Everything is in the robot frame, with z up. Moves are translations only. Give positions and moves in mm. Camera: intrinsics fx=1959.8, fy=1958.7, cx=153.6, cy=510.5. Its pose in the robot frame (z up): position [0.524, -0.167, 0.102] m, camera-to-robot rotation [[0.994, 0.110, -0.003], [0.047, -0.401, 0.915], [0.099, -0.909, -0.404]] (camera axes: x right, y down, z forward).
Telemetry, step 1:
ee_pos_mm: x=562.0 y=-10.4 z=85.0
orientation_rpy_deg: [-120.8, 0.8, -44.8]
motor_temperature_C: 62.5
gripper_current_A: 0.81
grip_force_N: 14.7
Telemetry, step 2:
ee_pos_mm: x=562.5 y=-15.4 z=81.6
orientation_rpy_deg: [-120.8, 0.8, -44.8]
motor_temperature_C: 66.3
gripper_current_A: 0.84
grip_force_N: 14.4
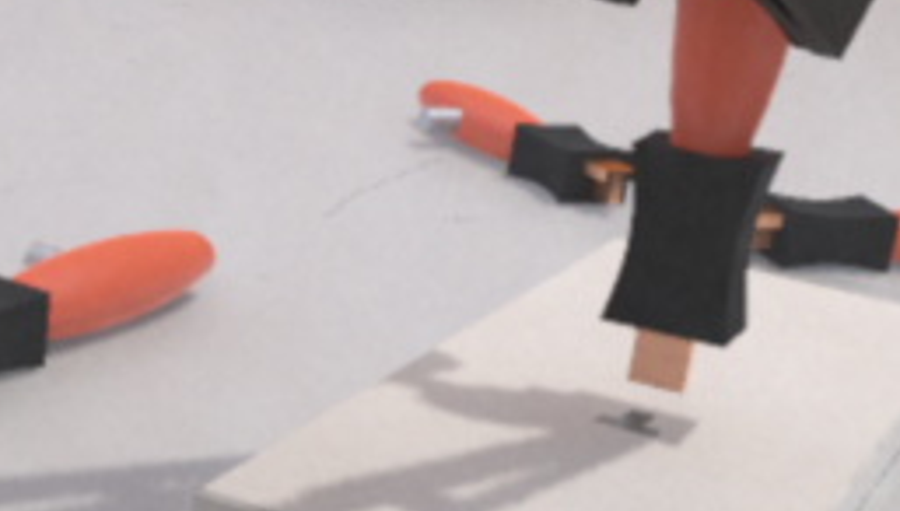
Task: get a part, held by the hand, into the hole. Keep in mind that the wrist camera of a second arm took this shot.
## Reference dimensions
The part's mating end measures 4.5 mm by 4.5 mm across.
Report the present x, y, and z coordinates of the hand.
x=562.5 y=-15.4 z=81.6

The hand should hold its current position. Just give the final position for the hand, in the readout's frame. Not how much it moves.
x=562.5 y=-15.4 z=81.6
